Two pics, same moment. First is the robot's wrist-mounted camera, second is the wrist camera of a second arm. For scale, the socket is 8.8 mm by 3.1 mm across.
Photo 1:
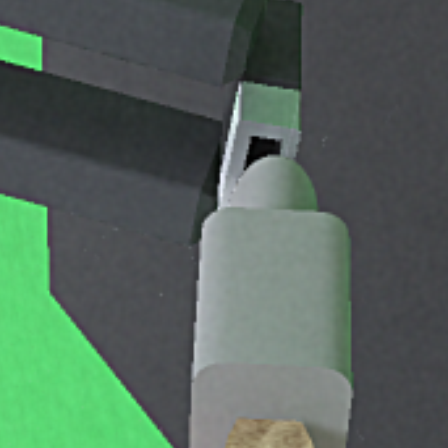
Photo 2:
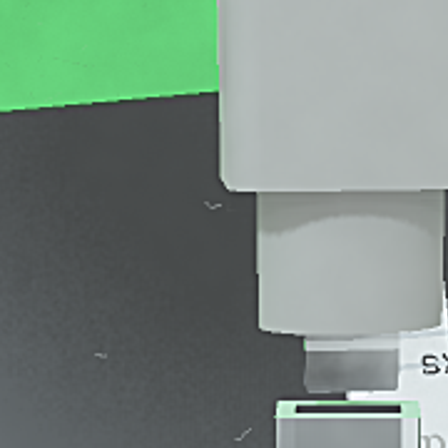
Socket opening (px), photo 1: (258, 176)
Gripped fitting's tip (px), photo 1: (273, 188)
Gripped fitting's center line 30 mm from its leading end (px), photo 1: (268, 397)
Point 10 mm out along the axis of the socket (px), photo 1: (256, 239)
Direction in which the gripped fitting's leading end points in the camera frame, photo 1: [0.03, -0.74, 0.67]
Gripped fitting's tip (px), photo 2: (351, 389)
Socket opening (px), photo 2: (348, 409)
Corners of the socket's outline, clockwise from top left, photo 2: (295, 404), (401, 404), (402, 413), (294, 413)
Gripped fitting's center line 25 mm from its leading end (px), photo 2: (351, 80)
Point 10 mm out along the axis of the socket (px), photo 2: (348, 289)
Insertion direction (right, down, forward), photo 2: [0.00, 0.95, 0.32]
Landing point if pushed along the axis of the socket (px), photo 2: (351, 404)
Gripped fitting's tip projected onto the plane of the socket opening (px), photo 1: (273, 180)
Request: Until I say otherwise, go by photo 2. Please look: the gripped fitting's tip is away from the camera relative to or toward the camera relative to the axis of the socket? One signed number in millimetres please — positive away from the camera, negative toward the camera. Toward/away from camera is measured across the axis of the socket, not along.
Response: 1.5
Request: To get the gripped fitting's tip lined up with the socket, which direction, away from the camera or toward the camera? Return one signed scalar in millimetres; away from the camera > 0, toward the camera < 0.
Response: -1.5
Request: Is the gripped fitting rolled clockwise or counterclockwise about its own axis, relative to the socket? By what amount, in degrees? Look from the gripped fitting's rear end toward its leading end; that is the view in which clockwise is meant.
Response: Counterclockwise, 7.5°
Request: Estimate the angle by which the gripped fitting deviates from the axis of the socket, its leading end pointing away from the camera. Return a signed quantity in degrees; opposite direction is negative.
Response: 0.0
